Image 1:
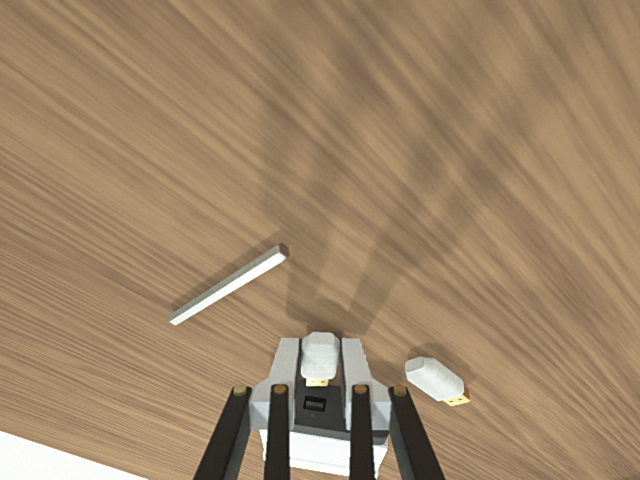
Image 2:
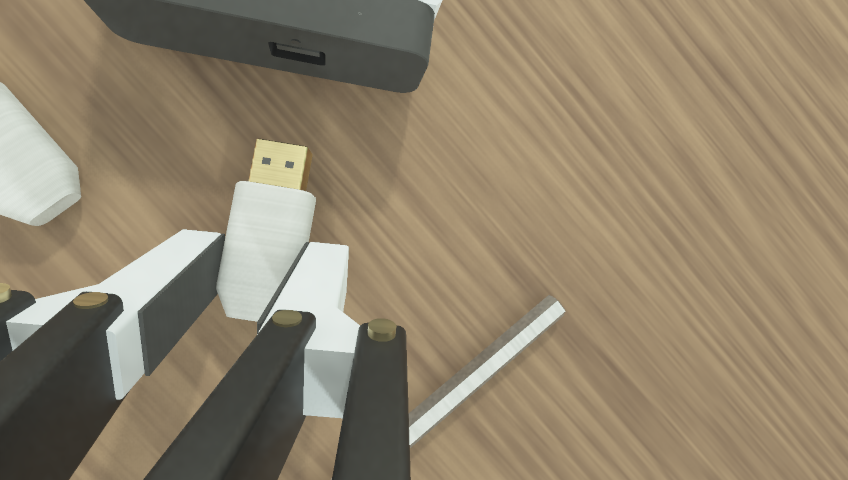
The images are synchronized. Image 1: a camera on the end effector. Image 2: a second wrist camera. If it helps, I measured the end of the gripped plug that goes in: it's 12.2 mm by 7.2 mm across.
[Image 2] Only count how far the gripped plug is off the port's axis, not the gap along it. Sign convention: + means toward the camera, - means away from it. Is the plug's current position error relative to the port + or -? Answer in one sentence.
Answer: The error is -.
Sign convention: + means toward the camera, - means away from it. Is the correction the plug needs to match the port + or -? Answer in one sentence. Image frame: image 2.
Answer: The correction is +.
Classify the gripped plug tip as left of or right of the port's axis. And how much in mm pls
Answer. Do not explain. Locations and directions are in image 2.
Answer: 0 mm
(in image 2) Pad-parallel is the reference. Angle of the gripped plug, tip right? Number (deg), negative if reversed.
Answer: 3
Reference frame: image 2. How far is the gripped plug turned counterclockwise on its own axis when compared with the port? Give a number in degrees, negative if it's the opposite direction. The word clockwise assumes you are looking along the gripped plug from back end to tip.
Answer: 8
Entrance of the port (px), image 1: [314, 403]
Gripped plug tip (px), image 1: [317, 379]
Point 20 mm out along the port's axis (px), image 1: [315, 388]
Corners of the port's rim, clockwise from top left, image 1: [305, 395], [326, 398], [324, 412], [302, 408]
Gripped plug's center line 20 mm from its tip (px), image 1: [319, 361]
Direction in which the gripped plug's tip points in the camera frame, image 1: [-0.07, 0.74, 0.67]
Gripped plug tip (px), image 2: [285, 146]
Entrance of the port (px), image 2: [297, 54]
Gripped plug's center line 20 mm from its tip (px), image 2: [270, 228]
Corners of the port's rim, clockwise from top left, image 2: [267, 40], [325, 52], [325, 66], [271, 55]
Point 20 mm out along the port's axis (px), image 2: [285, 137]
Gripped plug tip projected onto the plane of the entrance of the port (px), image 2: [298, 61]
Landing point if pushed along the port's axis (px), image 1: [316, 396]
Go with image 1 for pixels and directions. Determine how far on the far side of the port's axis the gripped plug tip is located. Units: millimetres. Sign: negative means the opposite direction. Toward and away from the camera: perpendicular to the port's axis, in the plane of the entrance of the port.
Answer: 4
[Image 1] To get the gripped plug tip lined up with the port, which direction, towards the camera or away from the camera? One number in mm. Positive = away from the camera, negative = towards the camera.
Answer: -4
